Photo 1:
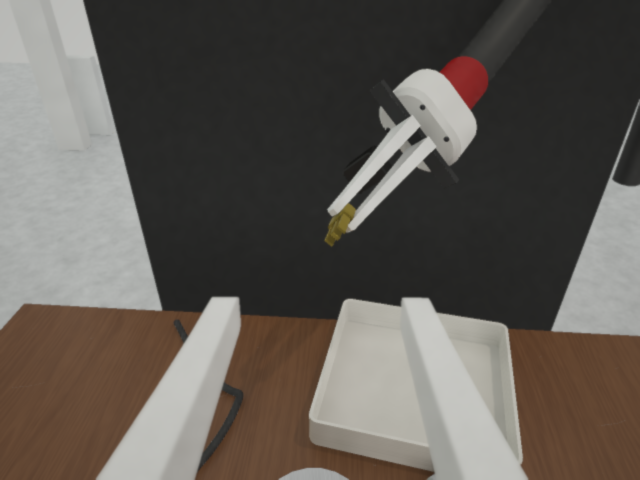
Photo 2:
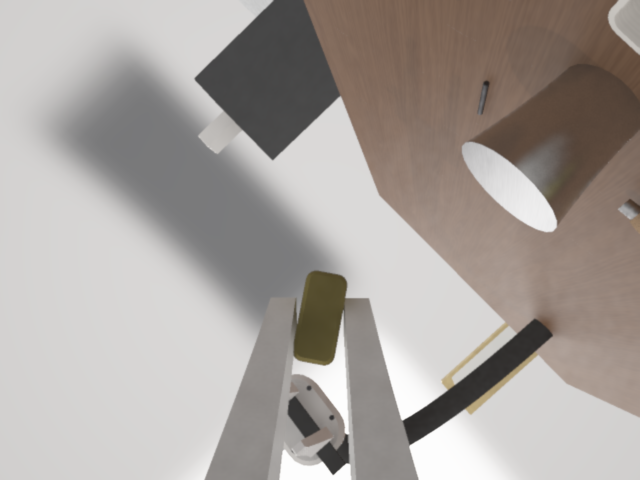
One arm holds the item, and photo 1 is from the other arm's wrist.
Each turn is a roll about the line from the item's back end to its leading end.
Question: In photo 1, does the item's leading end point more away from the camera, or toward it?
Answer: toward
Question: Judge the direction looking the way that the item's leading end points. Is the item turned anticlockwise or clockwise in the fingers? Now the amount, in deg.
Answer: clockwise, 10 degrees
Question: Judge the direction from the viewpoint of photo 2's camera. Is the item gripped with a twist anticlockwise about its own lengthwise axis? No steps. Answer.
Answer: no
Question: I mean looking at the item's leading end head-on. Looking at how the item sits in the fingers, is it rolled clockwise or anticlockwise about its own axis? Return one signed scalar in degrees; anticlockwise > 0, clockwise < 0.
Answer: +10
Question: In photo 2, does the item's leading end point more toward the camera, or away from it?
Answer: away
